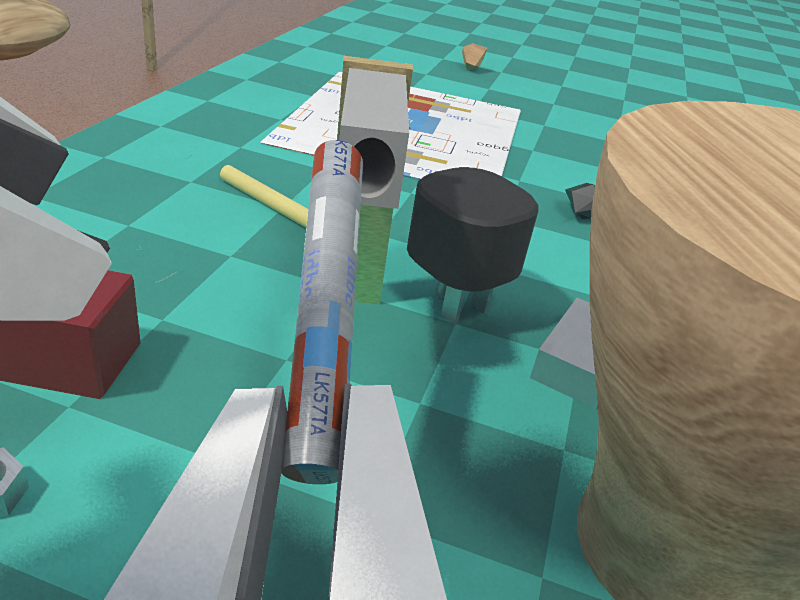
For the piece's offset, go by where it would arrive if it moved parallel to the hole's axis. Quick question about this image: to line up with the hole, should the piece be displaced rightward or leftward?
It should be displaced rightward.
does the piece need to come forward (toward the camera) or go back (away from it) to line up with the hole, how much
back, 2.6 mm
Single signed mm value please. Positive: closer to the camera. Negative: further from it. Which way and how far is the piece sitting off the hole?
2.6
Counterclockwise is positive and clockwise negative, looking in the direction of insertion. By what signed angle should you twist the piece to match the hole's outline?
-9°
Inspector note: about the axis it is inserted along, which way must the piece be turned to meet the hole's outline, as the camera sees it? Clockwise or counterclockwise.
clockwise
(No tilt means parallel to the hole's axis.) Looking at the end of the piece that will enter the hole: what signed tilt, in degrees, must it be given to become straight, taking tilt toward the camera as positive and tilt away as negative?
-26°
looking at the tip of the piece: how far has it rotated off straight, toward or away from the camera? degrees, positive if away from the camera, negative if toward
-26°
